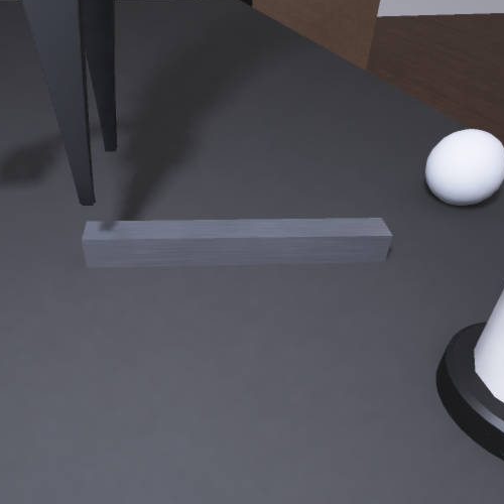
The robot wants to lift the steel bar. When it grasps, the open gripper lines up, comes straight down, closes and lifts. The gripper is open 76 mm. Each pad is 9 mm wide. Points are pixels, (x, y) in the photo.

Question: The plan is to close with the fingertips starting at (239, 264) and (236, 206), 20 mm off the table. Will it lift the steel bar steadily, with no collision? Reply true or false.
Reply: true
